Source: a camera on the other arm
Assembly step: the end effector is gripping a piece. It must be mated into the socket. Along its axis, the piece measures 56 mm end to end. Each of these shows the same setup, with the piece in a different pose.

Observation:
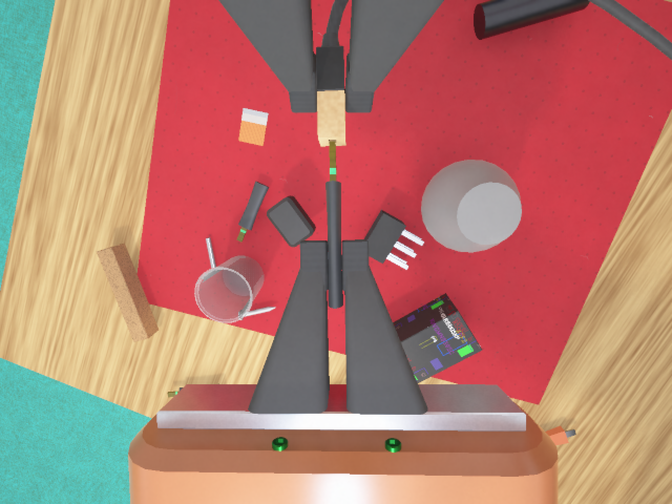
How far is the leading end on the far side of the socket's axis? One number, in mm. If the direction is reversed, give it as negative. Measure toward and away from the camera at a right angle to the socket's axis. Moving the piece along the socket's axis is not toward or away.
0.0
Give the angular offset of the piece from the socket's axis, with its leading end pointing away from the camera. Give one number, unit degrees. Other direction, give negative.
0.0
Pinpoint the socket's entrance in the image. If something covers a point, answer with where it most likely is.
x=332, y=141
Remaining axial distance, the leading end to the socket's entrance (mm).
0.3 mm

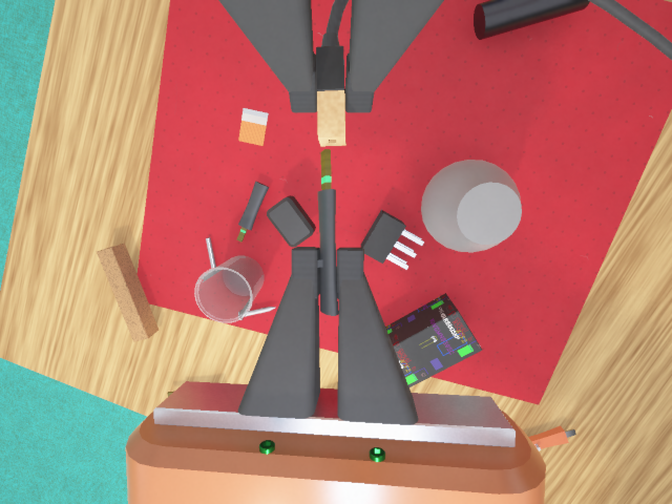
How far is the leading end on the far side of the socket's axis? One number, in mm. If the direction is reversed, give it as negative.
0.3
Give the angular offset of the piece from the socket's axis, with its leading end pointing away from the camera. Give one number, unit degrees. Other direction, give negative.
0.0
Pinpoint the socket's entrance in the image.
x=332, y=141
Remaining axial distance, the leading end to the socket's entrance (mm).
2.9 mm

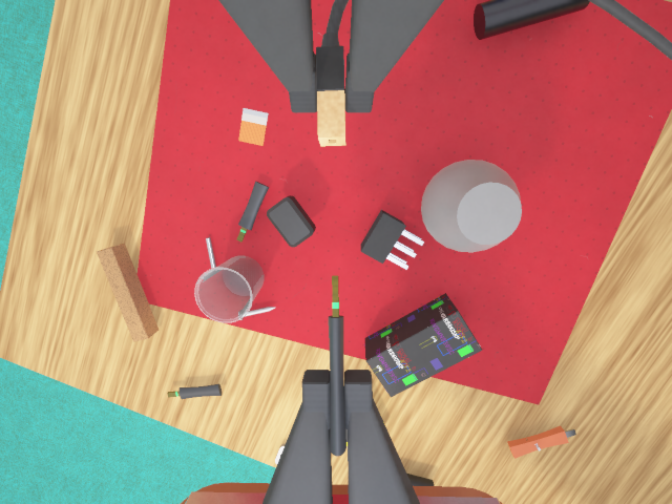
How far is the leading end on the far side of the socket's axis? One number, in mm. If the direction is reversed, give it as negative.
-0.1
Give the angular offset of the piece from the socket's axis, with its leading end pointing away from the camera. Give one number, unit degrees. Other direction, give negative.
9.7
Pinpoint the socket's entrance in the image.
x=332, y=141
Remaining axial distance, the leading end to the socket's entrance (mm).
46.0 mm

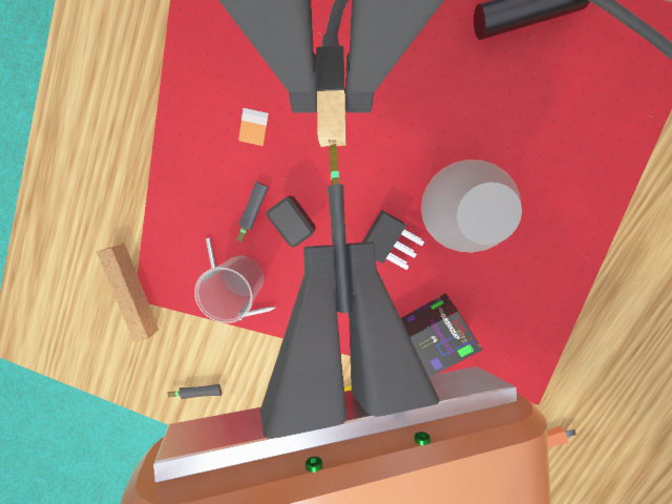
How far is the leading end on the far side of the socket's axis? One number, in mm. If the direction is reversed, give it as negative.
-1.3
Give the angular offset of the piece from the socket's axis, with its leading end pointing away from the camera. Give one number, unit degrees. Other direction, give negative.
0.8
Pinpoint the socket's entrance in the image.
x=332, y=141
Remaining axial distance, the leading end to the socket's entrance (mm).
1.7 mm

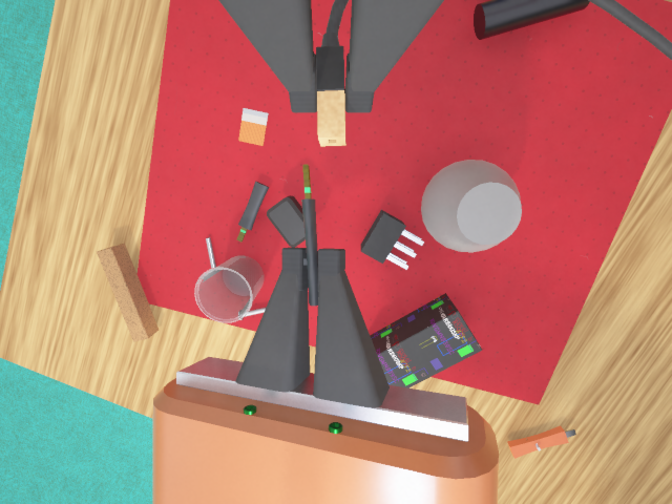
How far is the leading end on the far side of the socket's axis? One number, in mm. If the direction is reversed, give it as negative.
20.8
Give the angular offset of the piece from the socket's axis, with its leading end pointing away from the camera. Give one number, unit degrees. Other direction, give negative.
-0.8
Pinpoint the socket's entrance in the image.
x=332, y=141
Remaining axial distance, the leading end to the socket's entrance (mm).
4.0 mm

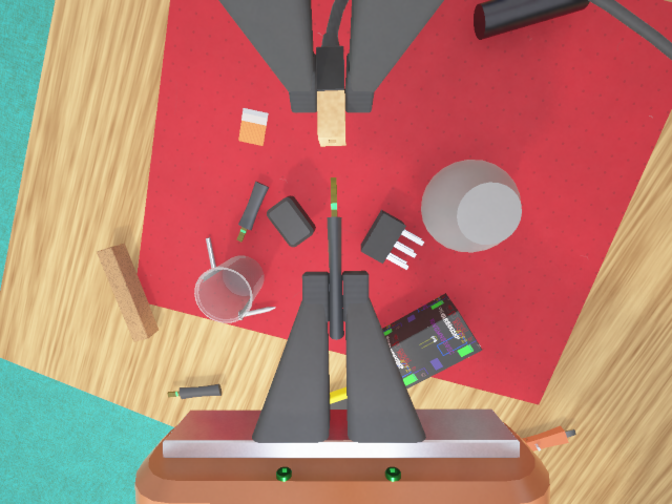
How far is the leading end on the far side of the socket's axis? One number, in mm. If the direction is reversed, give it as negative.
3.4
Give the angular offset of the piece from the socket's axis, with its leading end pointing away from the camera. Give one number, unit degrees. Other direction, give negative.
0.0
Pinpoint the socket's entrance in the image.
x=332, y=141
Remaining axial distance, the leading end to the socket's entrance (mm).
11.9 mm

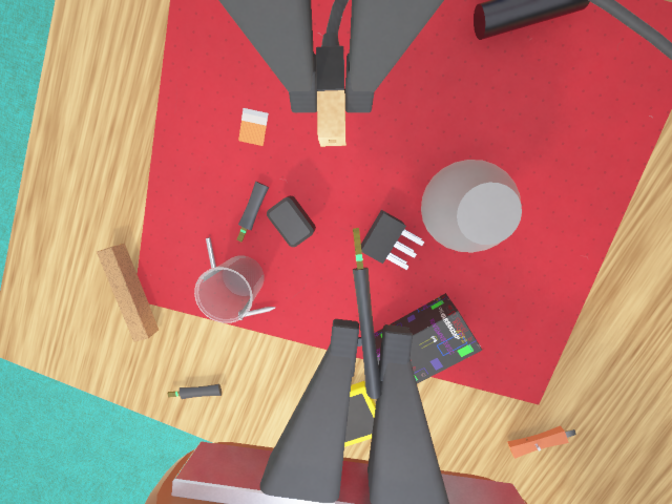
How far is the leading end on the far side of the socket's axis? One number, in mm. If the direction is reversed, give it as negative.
-0.7
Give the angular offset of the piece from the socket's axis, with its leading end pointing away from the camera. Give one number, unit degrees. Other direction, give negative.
2.8
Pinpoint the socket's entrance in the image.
x=332, y=141
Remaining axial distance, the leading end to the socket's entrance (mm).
29.7 mm

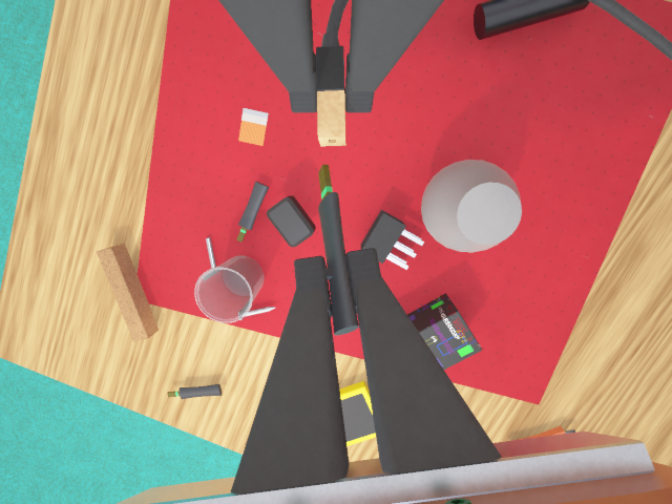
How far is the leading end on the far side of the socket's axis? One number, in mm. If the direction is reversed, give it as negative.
0.8
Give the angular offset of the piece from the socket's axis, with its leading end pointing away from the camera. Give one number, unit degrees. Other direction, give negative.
26.1
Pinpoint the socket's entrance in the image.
x=332, y=141
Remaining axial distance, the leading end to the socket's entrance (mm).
8.8 mm
